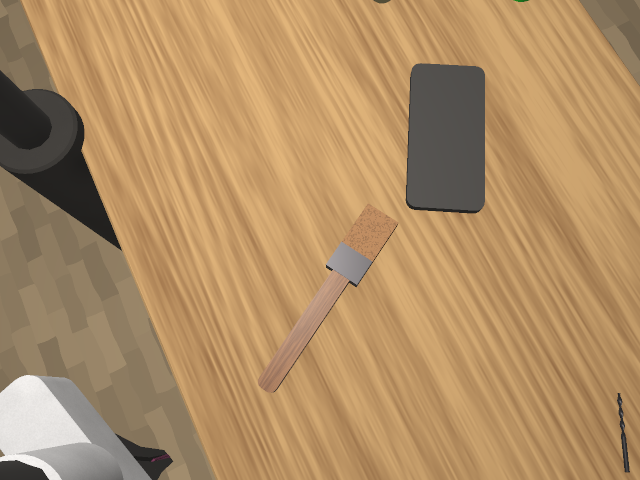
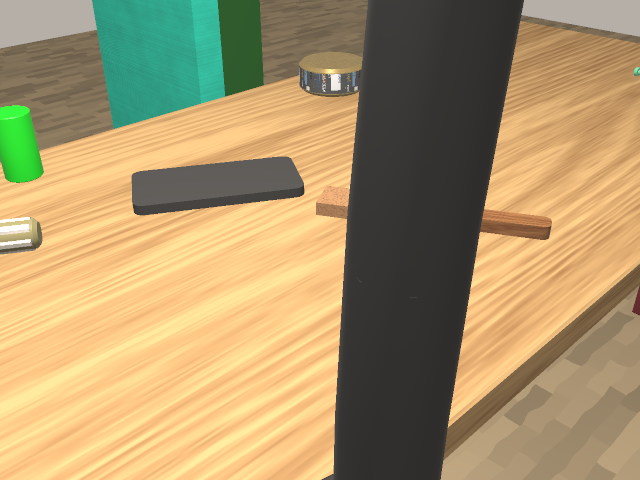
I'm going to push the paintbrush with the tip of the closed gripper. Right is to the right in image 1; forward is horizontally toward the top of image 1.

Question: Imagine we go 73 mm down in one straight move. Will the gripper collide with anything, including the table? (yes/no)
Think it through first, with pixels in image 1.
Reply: Path of the gripper's tip: [165, 458] to [188, 450]
Height above the table: 63 mm to -10 mm
After 64 mm, a finger hits the table at [182, 453].
Answer: yes
